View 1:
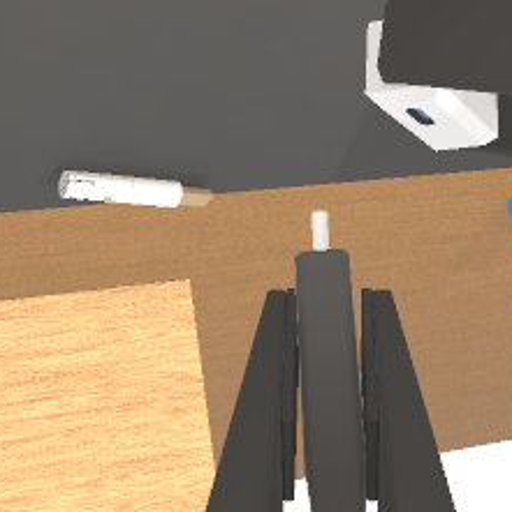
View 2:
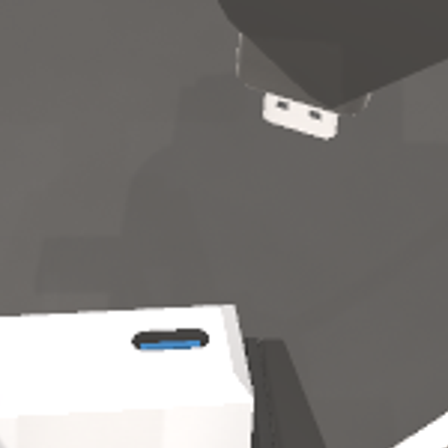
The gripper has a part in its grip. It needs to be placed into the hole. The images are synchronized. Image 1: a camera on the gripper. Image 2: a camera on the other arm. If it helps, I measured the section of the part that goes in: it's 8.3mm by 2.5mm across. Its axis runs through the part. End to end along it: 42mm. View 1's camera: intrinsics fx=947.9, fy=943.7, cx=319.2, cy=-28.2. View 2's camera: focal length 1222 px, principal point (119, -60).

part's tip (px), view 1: (319, 218)
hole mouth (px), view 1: (420, 116)
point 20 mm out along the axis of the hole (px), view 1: (419, 230)
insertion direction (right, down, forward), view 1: [0.06, -0.87, 0.49]
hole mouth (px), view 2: (170, 339)
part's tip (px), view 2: (298, 124)
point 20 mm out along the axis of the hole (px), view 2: (176, 201)
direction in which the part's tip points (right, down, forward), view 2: [-0.01, 0.80, 0.60]
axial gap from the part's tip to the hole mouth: 2.1 cm
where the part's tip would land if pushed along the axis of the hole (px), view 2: (284, 265)
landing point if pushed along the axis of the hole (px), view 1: (327, 94)
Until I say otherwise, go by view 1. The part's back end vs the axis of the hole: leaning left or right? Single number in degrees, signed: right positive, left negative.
7
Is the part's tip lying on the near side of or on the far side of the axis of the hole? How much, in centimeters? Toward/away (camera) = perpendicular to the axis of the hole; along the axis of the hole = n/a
near side, 0.9 cm
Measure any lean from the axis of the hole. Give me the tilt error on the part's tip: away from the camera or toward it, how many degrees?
Away from the camera, 3°
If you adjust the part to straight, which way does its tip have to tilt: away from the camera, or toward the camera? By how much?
Toward the camera, 3 degrees
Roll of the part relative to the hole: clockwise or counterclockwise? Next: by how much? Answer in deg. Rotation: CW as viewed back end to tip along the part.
clockwise, 28 deg
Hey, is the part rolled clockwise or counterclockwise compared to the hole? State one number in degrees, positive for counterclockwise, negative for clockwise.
-28
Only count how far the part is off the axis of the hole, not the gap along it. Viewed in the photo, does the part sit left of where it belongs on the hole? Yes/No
Yes
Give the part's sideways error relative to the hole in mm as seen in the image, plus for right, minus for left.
-16 mm
